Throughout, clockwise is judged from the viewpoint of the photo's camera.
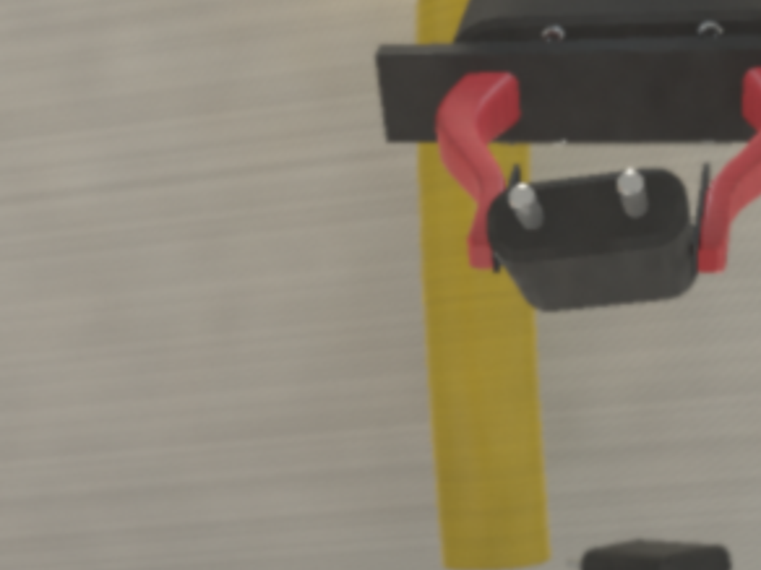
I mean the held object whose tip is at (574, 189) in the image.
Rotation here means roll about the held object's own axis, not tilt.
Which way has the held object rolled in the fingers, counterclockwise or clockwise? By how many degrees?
8 degrees counterclockwise
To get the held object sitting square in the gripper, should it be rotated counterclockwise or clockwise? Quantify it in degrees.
8 degrees clockwise
